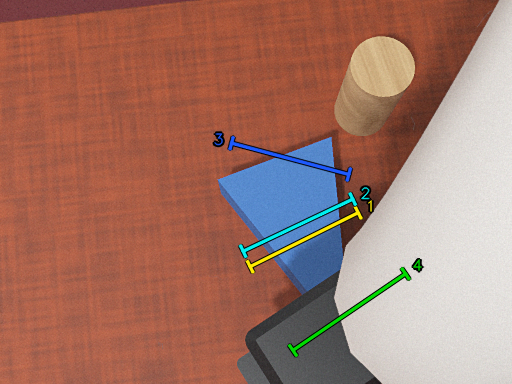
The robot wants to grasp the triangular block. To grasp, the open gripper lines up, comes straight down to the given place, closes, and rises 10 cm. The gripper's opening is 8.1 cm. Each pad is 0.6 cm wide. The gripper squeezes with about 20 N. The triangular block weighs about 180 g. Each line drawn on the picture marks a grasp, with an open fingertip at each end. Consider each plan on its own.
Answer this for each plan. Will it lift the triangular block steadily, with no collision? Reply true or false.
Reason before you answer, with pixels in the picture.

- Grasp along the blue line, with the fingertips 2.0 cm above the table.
Open fingertips: (231, 143) and (348, 174)
Way in: clear.
The fingers overlap it by 2.2 cm from their tips.
They meet a corner or a slope.
That's too steep for friction to hold.
Answer: false

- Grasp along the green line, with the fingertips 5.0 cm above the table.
Open fingertips: (292, 350) and (405, 273)
Way in: clear.
Between the pads: nothing. They close 0.7 cm short of it.
Answer: false
